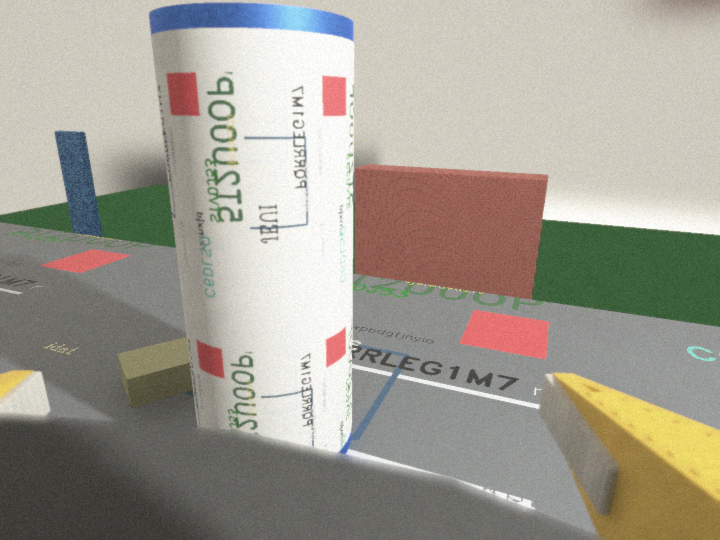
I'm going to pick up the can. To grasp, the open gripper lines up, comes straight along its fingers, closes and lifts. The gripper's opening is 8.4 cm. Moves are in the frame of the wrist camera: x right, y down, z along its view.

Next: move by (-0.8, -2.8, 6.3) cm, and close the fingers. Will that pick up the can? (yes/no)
yes

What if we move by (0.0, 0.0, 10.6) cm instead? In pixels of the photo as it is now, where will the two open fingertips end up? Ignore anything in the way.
(224, 322) and (438, 323)
